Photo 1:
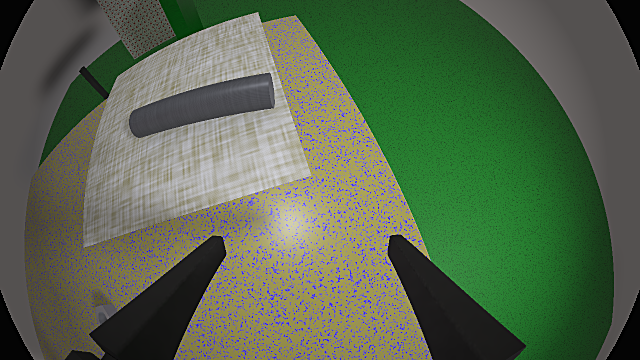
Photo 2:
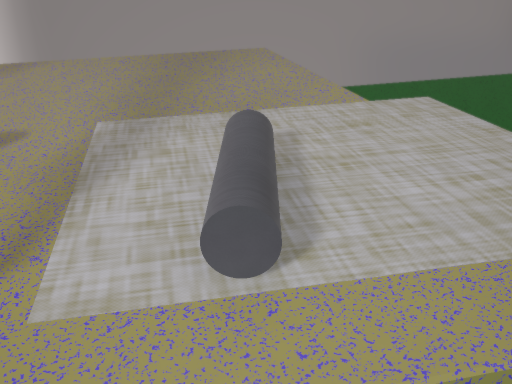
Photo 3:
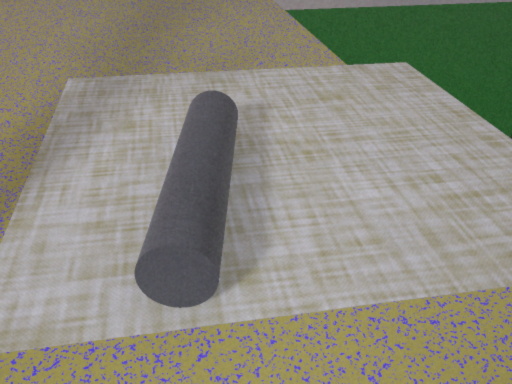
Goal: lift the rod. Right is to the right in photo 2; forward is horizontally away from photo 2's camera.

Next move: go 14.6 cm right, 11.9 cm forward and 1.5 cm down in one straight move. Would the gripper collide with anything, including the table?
No.
